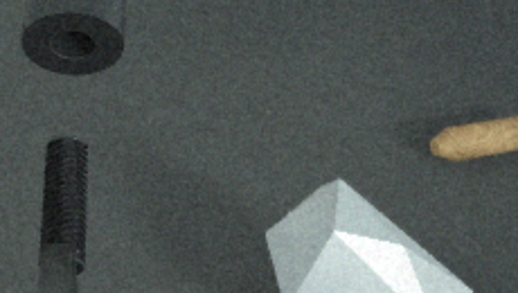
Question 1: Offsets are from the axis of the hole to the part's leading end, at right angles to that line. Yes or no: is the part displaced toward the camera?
No
